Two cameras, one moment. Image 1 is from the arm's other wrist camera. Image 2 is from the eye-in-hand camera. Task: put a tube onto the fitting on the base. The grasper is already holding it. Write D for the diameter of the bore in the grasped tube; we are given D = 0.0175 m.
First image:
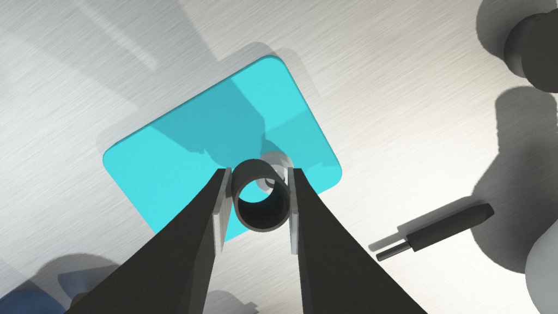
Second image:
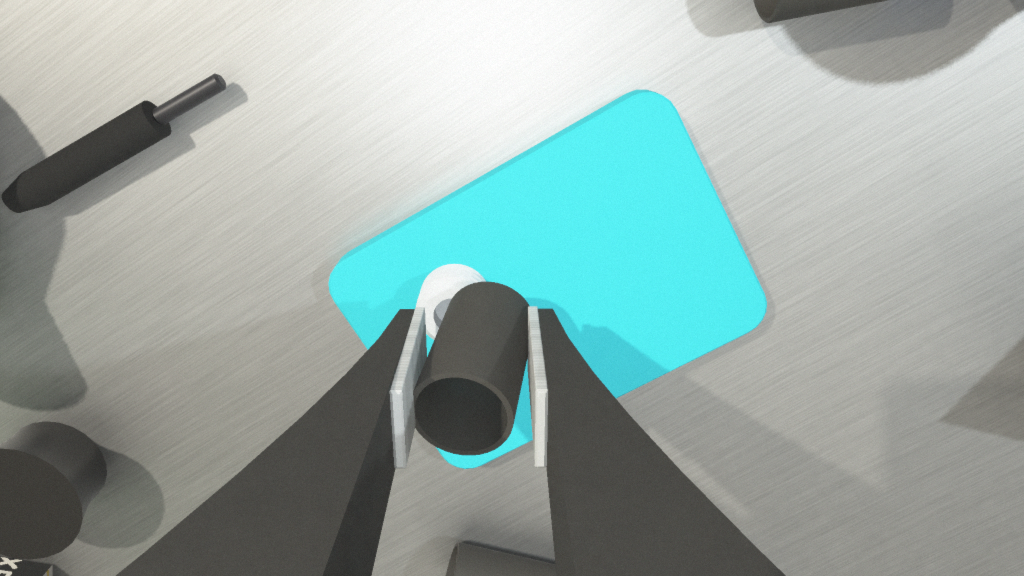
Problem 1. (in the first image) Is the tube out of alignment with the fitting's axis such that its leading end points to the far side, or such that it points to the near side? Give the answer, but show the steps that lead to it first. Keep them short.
Leading end at x=253, y=182
30 mm back along its center line: x=262, y=201
If it were straight, that would be at x=249, y=216
The difference has a component of 15.0 px to the near side
At about 2.62 px/mm, that's 15.0 / 2.62 = 5.7 mm
Its tail end leans asin(5.7 / 30) = 11° that way, so its leading end points to the far side
=> Far side
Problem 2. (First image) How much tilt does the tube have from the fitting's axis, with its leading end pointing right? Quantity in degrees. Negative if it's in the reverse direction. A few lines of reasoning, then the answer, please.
Leading end at x=253, y=182
30 mm back along its center line: x=262, y=201
If it were straight, that would be at x=249, y=216
The difference has a component of 12.3 px right
At about 2.92 px/mm, that's 12.3 / 2.92 = 4.2 mm
Its tail end leans asin(4.2 / 30) = 8° that way, so its leading end points left
=> -8
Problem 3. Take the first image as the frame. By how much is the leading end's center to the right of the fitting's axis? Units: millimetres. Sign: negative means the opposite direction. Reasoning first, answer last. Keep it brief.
Leading end at x=253, y=182, fitting at x=274, y=179
Gap along the axis ≈ 2.4 mm
Pushed straight on, it lands at x=254, y=179
Its miss has a component of 20.8 px left
Scale that way ≈ 2.38 px/mm
Offset = 20.8 / 2.38 = 8.7 mm
=> -8.7
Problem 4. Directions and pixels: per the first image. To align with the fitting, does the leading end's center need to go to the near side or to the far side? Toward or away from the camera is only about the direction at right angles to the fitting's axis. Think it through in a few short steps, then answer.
The first image: leading end at x=253, y=182, fitting at x=274, y=179
The second image: leading end at x=490, y=319, fitting at x=452, y=315
Let g be the gap along the axis, d the offset away from the first image's camera, and s the offset to the right in the first image
s ≈ -8.8 mm
In the first image it looks 1.0 mm out along the axis: 0.39 g + 0.92 d + 0.06 s = 1.0
In the second image it looks -0.7 mm out along the axis: 0.38 g - 0.92 d + 0.11 s = -0.7
Solving: g = 2.3 mm, d = 0.7 mm
=> Near side
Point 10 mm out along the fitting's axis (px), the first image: x=275, y=189
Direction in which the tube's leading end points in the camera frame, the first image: [-0.16, -0.16, 0.97]
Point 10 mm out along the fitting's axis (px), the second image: x=449, y=333
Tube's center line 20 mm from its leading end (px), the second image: x=474, y=372
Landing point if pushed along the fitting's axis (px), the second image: x=490, y=315
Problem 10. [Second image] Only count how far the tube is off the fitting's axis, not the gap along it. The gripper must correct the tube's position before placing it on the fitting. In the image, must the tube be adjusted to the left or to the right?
To the left
